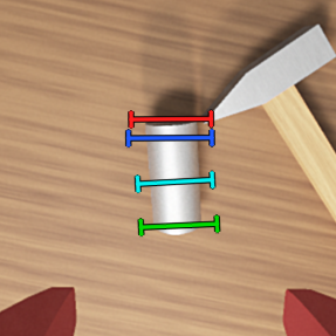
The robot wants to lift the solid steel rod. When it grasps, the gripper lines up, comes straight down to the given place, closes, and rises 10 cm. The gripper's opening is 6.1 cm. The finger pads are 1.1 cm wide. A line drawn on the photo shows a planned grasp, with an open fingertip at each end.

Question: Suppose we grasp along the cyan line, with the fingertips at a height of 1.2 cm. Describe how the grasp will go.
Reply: It's held firmly, and lifts cleanly.
